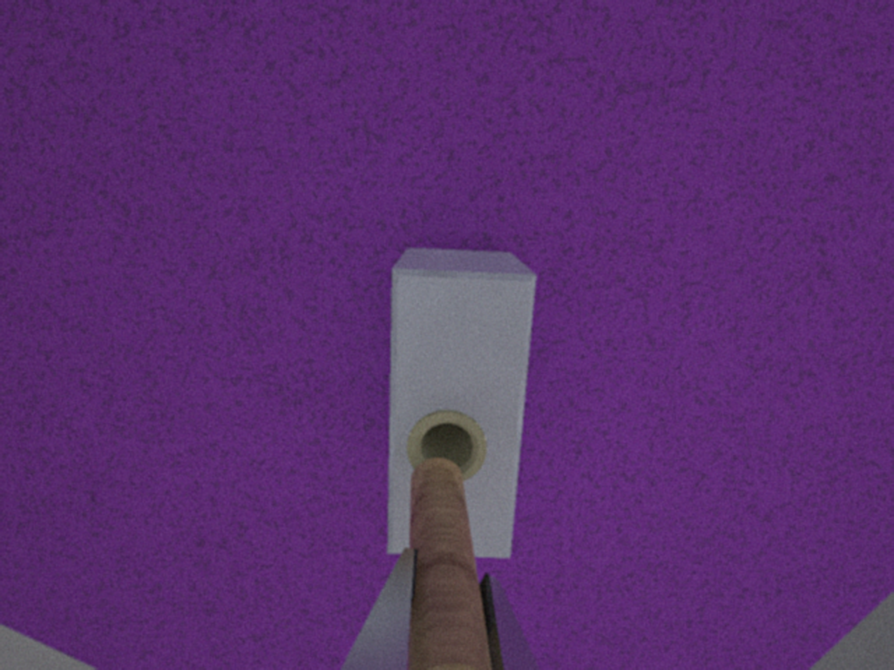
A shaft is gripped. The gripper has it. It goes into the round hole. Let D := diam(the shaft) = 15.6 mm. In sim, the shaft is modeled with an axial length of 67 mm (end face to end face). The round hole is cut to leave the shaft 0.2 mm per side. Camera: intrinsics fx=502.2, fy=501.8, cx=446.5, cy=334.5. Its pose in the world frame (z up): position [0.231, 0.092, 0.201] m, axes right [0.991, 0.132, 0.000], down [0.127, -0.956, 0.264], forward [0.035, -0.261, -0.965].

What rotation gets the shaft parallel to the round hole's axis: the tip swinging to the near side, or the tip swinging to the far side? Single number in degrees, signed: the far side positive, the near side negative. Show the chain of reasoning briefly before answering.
Tip at [436, 476]
50 mm back along its center line: [446, 621]
If it were straight, that would be at [431, 608]
The difference has a component of 14.0 px to the far side
At about 3.99 px/mm, that's 14.0 / 3.99 = 3.5 mm
Its rear end leans asin(3.5 / 50) = 4° that way, so its tip points to the near side
Answer: +4
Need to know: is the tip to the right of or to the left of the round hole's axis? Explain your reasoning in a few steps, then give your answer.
Tip at [436, 476], round hole at [446, 449]
Gap along the axis ≈ 2.8 mm
Pushed straight in, it lands at [436, 471]
Its miss has a component of 9.8 px left
Scale that way ≈ 3.3 px/mm
Offset = 9.8 / 3.3 = 3.0 mm
Answer: Left
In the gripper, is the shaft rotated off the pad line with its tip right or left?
Left
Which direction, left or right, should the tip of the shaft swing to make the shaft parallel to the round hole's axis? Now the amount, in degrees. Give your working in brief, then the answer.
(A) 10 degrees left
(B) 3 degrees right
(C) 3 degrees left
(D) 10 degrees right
Tip at [436, 476]
50 mm back along its center line: [446, 621]
If it were straight, that would be at [431, 608]
The difference has a component of 14.9 px right
At about 4.89 px/mm, that's 14.9 / 4.89 = 3.0 mm
Its rear end leans asin(3.0 / 50) = 3° that way, so its tip points left
Answer: B
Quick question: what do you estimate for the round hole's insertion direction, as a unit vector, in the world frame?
[0.00, 0.00, -1.00]
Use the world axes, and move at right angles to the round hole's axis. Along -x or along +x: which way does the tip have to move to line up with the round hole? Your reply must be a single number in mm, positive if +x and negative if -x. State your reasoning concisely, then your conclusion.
Move right ≈ 3.0 mm, along [0.99, 0.11, 0.00]
Move to the far side ≈ -7.6 mm, along [0.11, -0.99, 0.00]
x: 3.0 × 0.99 + -7.6 × 0.11 = 2.1 mm
Answer: +2.1
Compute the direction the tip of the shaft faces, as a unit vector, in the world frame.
[-0.07, 0.06, -1.00]
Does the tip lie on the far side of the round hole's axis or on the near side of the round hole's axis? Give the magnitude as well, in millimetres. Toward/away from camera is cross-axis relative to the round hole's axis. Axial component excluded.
7.6 mm to the far side
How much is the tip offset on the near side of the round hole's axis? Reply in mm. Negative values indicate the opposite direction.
-7.6
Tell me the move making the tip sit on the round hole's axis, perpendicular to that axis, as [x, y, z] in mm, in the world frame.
[2.1, 7.9, 0.0]
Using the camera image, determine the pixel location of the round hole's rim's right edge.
[473, 449]
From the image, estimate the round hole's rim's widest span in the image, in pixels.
53
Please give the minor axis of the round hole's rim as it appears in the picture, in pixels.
48
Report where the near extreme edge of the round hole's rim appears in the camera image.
[447, 425]
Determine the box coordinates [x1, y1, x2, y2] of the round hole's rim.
[420, 425, 473, 473]
